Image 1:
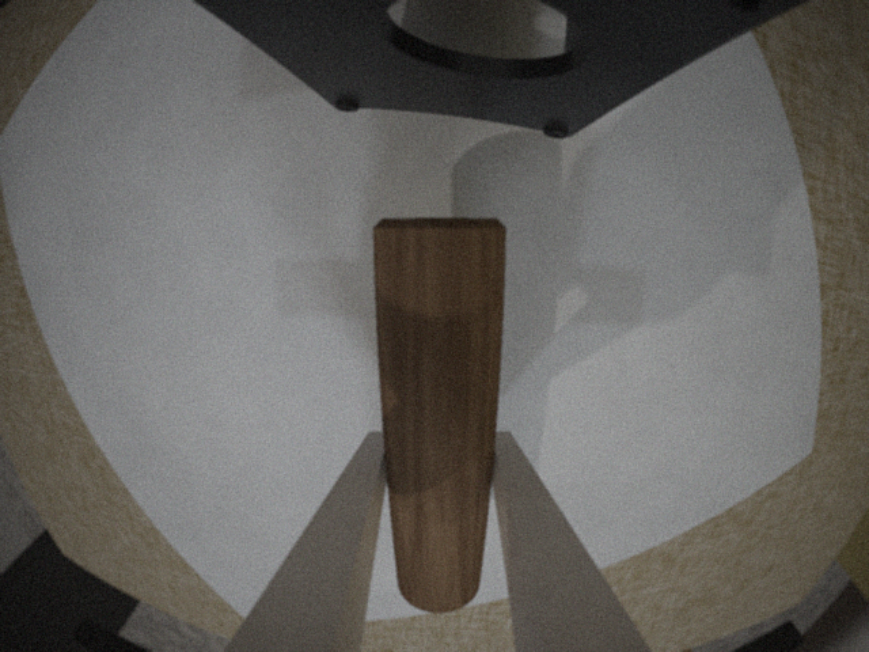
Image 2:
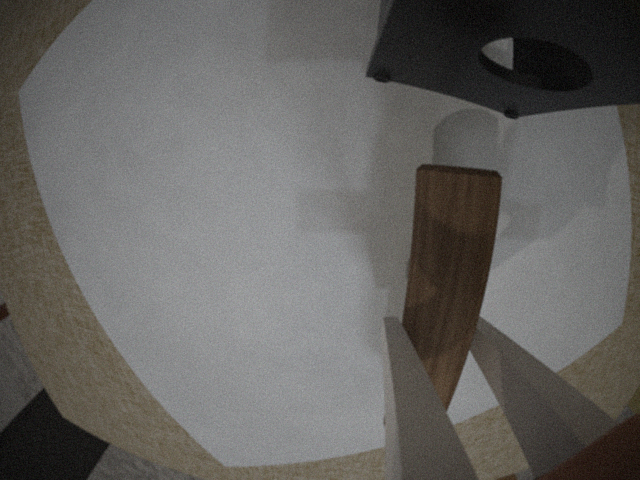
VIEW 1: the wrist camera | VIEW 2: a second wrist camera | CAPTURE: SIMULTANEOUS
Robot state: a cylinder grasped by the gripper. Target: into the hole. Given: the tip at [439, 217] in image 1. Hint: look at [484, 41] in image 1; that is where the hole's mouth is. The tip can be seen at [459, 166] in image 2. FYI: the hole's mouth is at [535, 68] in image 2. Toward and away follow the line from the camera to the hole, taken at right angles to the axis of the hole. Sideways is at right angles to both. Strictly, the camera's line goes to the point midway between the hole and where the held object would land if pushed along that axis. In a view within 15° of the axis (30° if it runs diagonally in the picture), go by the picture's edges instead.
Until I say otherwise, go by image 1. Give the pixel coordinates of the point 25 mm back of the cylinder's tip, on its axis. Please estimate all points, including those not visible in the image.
[439, 326]

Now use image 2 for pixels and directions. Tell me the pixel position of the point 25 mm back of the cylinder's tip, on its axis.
[453, 240]

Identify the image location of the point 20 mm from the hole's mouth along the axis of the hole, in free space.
[530, 144]

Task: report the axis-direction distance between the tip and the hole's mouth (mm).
27.9 mm

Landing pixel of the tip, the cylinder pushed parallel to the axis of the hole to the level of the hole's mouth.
[469, 86]

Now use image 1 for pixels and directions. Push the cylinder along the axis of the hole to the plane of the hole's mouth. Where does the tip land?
[456, 97]

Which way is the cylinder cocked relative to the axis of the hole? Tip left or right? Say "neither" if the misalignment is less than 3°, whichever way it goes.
Left

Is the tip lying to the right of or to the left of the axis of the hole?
Left

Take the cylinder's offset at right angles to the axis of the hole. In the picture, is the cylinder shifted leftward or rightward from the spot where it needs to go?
It's shifted leftward.

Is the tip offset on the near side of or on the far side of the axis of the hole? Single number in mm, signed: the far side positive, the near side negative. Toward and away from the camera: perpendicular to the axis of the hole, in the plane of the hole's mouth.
+31.2

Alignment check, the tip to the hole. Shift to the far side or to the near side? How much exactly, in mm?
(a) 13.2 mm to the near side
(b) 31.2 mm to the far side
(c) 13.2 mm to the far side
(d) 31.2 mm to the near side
d
